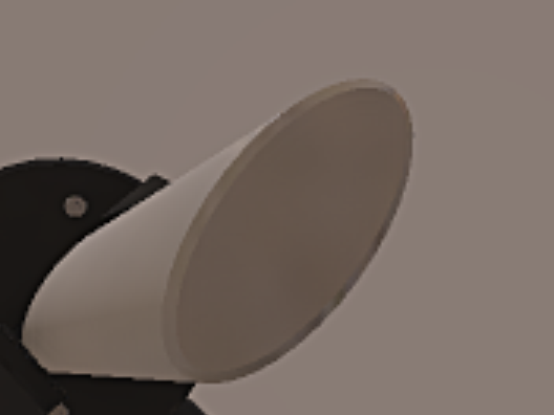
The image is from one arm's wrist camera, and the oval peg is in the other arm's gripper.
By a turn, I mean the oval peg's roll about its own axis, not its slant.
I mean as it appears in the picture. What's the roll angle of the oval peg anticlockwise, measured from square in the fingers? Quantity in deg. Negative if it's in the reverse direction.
11
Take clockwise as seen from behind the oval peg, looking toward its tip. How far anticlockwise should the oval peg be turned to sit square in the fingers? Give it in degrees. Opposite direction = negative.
11
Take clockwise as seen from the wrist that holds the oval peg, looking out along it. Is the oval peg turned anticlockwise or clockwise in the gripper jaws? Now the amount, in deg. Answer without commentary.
Clockwise, 11°
